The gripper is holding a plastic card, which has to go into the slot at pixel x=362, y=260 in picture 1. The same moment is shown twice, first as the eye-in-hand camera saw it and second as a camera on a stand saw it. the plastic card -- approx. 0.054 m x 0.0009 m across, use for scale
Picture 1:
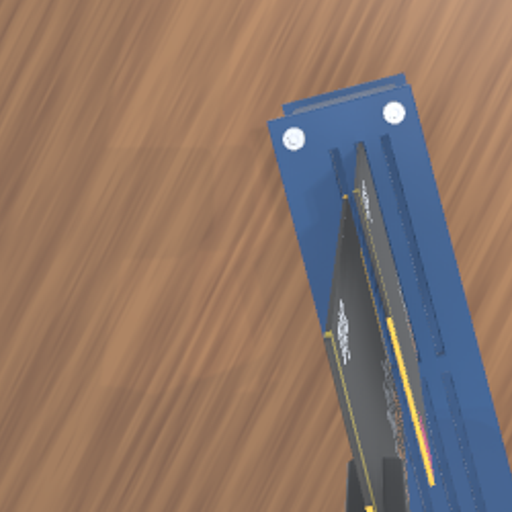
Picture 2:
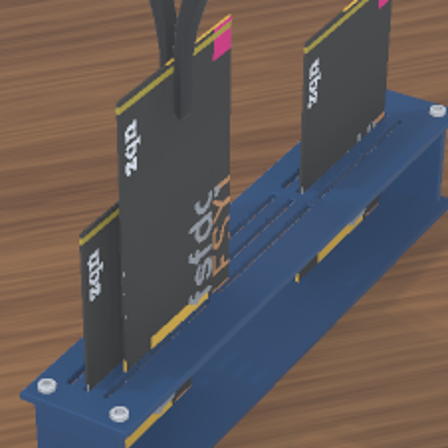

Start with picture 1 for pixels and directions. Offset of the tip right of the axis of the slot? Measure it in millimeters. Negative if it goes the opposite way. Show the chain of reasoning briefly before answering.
Tip at (373, 303), slot at (362, 260)
Gap along the axis ≈ 1.6 mm
Pushed straight in, it lands at (372, 301)
Its miss has a component of 10.3 px right
Scale that way ≈ 4.16 px/mm
Offset = 10.3 / 4.16 = 2.5 mm
Answer: 2.5
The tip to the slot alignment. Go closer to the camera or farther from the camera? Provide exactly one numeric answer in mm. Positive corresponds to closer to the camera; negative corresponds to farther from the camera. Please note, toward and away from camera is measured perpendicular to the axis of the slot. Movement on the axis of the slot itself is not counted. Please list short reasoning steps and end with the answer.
Picture 1: tip at (373, 303), slot at (362, 260)
Picture 2: tip at (177, 324), slot at (157, 346)
Let g be the gap along the axis, d the offset away from picture 1's camera, and s the offset to the right in picture 1
s ≈ 2.5 mm
In picture 1 it looks 10.0 mm out along the axis: 0.3 g + 0.96 d - 0.02 s = 10.0
In picture 2 it looks 6.3 mm out along the axis: 0.8 g + 0.39 d + 0.44 s = 6.3
Solving: g = 1.6 mm, d = 10.0 mm
Answer: 10.0
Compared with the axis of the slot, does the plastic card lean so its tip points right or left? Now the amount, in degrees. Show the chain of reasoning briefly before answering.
Tip at (373, 303)
50 mm back along its center line: (374, 405)
If it were straight, that would be at (374, 405)
The difference has a component of 0.0 px right
At about 5.64 px/mm, that's 0.0 / 5.64 = 0.0 mm
Its rear end leans asin(0.0 / 50) = 0° that way
Answer: 0 degrees
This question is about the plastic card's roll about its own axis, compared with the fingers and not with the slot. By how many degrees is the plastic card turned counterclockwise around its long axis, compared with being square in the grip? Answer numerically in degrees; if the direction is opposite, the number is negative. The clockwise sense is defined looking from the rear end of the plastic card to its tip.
13
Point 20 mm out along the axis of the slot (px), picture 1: (362, 288)
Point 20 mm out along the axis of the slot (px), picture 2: (156, 289)
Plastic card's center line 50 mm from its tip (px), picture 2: (176, 175)
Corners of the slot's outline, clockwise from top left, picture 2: (103, 394), (204, 299), (210, 301), (108, 396)
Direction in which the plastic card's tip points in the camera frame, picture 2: [0.06, 0.74, 0.67]
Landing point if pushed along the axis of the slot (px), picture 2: (177, 328)
